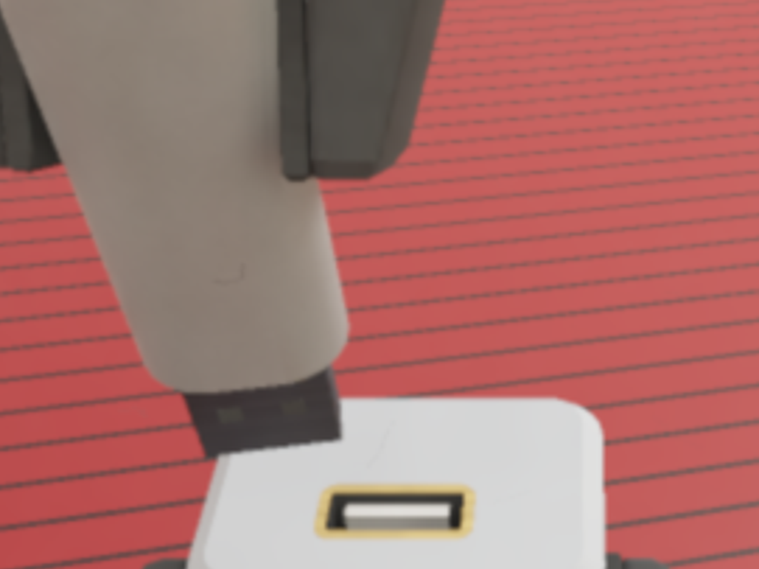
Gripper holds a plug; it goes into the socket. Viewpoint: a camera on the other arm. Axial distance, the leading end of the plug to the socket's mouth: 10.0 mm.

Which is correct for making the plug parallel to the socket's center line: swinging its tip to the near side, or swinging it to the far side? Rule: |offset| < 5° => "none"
near side

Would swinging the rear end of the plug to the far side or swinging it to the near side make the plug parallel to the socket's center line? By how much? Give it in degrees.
far side, 11.2°

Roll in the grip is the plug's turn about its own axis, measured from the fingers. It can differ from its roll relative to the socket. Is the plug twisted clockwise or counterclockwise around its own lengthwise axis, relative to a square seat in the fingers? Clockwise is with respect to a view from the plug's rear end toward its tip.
counterclockwise

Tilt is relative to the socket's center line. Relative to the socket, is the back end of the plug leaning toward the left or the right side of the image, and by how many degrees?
Toward the left side, 3.0 degrees

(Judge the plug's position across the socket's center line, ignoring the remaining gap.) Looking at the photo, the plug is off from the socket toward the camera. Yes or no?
No

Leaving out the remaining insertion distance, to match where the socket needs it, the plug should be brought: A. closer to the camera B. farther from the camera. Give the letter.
A

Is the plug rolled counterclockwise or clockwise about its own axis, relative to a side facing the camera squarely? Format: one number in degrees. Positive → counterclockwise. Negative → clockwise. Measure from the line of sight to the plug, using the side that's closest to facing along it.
-12.5

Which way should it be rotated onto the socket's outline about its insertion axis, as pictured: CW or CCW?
CW

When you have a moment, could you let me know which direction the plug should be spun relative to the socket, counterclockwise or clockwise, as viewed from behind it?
Clockwise

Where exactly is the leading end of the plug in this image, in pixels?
[274, 430]

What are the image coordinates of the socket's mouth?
[395, 511]

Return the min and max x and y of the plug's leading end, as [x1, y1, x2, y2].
[205, 402, 343, 459]

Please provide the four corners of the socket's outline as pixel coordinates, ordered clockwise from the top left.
[331, 491], [465, 491], [462, 531], [323, 531]

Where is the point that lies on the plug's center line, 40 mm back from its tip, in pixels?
[162, 63]

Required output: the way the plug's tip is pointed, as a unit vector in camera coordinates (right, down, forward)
[0.01, 0.62, 0.79]

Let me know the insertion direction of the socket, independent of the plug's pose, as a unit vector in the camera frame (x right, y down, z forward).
[0.00, 0.76, 0.65]

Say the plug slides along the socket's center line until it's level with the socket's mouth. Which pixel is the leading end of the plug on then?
[290, 511]
